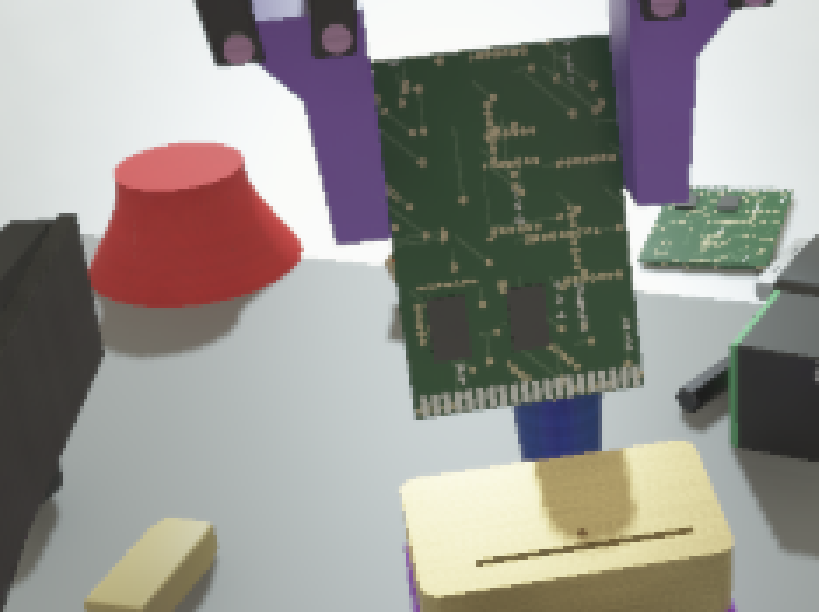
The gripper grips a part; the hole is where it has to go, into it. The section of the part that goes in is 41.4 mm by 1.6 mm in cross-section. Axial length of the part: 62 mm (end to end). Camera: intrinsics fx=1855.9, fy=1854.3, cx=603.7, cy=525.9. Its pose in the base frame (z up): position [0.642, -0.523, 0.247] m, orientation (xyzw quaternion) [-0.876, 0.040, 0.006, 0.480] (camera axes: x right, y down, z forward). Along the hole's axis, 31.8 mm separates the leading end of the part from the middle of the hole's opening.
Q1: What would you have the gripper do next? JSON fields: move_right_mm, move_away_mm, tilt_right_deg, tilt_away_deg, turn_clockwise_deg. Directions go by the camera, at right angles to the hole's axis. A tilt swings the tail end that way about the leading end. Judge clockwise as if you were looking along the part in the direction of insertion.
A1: {"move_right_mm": 8.8, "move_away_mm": -2.9, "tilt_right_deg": 4, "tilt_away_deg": -21, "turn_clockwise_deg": 0}
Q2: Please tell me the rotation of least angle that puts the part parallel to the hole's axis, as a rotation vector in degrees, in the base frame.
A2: [21, 3, 0]
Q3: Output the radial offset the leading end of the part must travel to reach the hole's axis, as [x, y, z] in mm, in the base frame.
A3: [8.8, -3.0, -0.5]
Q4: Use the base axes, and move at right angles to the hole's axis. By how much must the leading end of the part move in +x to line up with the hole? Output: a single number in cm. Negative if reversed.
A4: 0.88
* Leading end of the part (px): (530, 402)
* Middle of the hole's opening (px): (586, 546)
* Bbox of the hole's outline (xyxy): [475, 526, 695, 566]
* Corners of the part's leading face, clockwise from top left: (415, 418), (641, 384), (643, 386), (416, 420)
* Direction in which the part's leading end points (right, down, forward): [0.10, 0.94, 0.32]
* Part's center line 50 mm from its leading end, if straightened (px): (515, 150)
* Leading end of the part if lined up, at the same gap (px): (580, 409)
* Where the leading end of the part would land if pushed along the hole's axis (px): (538, 538)
